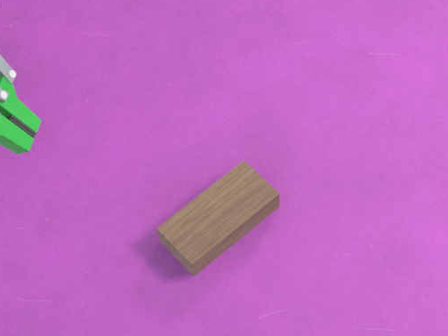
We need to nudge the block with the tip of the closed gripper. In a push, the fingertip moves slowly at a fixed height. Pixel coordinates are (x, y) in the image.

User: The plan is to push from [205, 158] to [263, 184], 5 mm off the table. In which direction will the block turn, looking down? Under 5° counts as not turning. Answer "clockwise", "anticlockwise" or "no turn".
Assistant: clockwise
